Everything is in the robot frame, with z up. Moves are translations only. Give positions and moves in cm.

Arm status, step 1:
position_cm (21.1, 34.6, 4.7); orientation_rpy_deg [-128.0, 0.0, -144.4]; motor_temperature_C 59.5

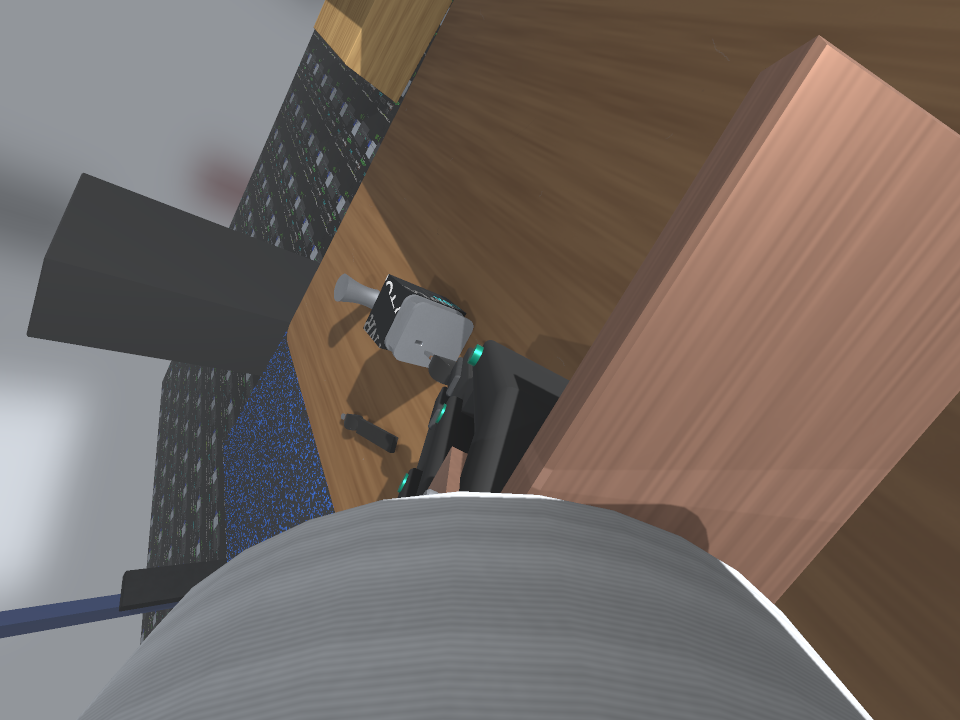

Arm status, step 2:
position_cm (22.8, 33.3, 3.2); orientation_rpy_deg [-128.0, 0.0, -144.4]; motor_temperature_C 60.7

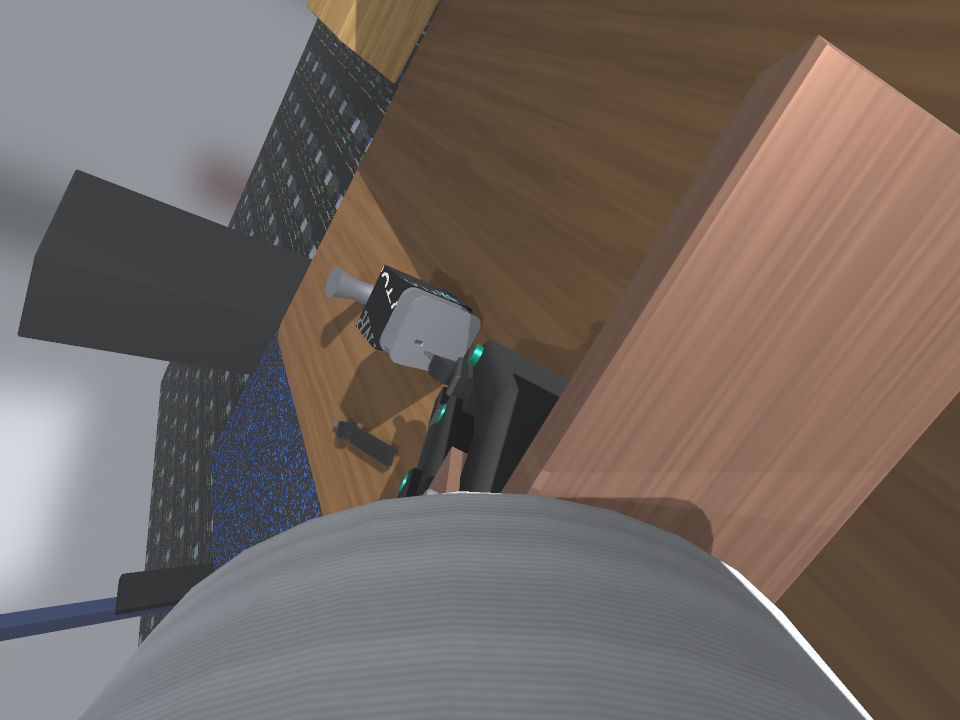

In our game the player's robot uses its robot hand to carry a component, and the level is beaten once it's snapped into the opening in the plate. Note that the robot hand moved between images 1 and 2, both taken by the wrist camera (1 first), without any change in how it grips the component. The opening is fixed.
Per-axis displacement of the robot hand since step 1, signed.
(1.7, -1.3, -1.5)
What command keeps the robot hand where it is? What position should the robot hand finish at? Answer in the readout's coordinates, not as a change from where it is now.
(22.8, 33.3, 3.2)
